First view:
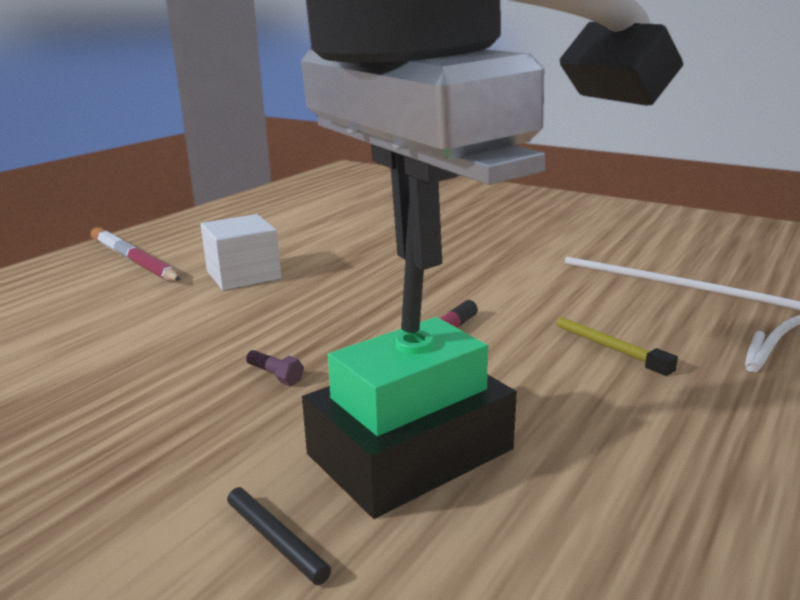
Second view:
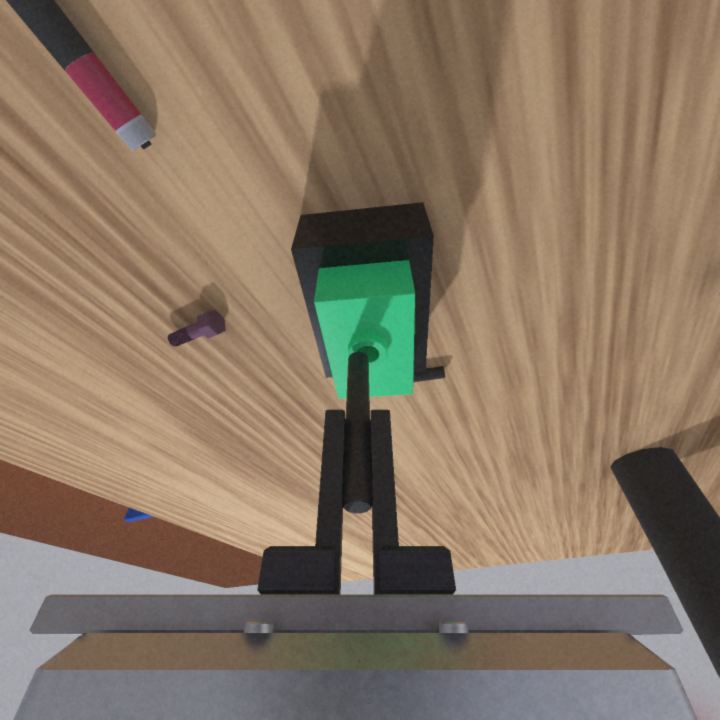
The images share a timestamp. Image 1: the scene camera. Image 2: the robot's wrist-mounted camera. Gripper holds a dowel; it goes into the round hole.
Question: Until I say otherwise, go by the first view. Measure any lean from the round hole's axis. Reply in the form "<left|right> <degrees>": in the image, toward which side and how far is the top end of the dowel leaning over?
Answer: right 4
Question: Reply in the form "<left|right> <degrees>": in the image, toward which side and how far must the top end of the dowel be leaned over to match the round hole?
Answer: left 4
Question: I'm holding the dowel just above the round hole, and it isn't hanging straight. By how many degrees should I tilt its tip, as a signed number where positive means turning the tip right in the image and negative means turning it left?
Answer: 4°
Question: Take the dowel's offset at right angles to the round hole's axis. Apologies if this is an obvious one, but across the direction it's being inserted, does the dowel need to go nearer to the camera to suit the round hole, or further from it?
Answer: nearer
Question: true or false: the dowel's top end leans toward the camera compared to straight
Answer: false
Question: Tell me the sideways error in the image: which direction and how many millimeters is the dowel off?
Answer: Left, 1.7 mm
